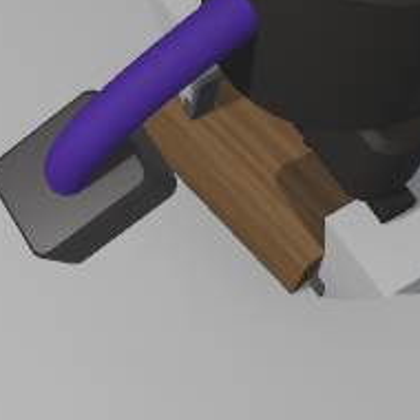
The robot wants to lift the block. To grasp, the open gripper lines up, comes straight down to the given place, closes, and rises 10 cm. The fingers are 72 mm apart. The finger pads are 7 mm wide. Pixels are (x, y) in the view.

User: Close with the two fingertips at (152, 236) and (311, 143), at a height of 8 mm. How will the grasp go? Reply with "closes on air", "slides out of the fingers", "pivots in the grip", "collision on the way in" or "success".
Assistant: success
